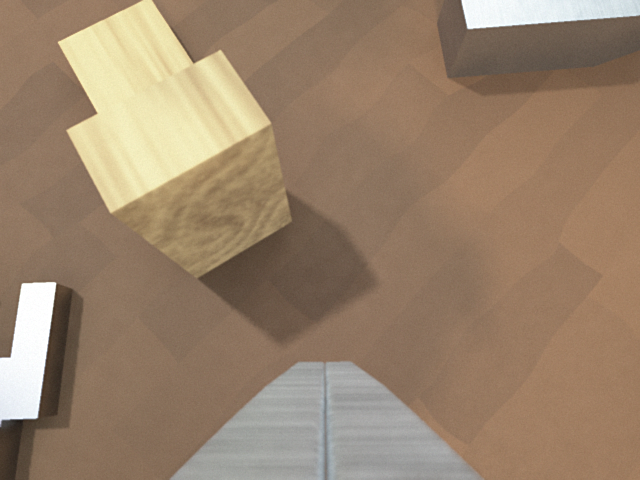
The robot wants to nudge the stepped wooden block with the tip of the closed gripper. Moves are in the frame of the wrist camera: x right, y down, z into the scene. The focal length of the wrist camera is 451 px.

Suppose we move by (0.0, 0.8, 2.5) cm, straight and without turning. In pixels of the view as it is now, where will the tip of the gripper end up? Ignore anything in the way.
(325, 379)

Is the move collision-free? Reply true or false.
true

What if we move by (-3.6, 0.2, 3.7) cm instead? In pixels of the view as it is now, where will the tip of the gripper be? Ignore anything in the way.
(208, 351)

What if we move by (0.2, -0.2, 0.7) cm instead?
(333, 361)

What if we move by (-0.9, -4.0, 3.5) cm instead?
(296, 214)

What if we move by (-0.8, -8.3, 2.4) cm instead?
(296, 61)

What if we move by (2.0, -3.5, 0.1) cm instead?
(409, 228)

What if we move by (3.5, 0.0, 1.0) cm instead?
(463, 368)
